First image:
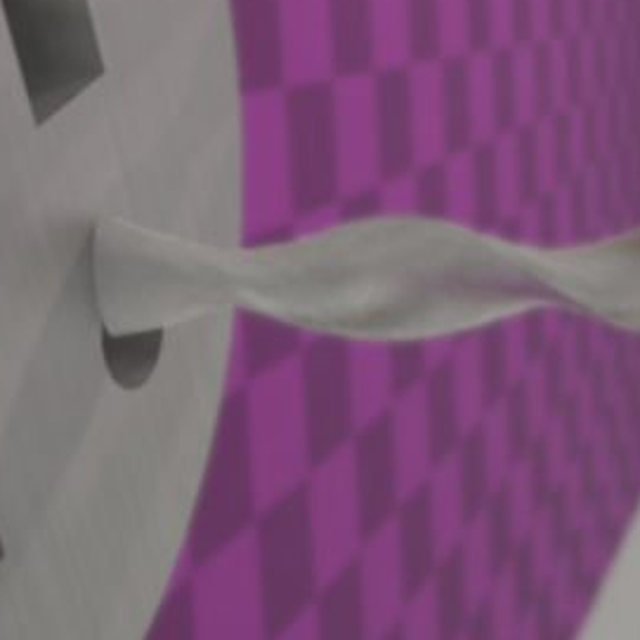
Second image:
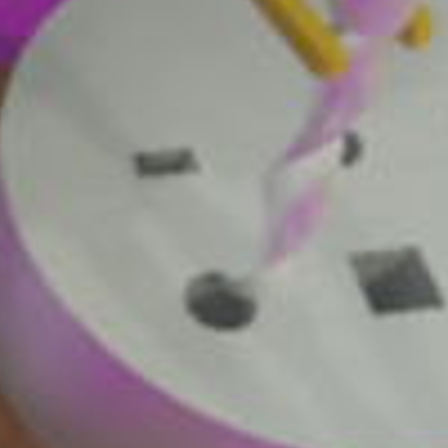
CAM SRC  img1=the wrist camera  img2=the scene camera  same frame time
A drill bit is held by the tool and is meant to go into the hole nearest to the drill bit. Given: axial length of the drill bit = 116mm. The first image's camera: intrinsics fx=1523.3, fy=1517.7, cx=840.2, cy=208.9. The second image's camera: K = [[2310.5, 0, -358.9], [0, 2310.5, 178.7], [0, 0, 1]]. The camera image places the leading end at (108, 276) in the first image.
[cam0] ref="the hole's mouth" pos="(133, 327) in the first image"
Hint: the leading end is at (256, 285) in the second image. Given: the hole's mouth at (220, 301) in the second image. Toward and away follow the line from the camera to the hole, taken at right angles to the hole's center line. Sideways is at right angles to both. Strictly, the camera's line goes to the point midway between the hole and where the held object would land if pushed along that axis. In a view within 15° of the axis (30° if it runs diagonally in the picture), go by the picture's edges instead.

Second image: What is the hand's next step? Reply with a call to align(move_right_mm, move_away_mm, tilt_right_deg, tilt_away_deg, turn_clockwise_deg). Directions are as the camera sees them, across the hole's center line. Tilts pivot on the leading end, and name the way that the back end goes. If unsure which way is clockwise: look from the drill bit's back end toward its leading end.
align(-4.2, -5.5, 0, 1, 0)
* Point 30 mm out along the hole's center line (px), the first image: (452, 327)
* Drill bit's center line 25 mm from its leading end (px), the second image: (295, 187)
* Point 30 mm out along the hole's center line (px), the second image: (266, 181)
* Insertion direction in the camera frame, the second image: [-0.03, 0.63, 0.77]
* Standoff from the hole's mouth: 0.2 mm
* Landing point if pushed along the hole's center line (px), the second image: (255, 286)
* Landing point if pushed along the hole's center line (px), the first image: (106, 276)
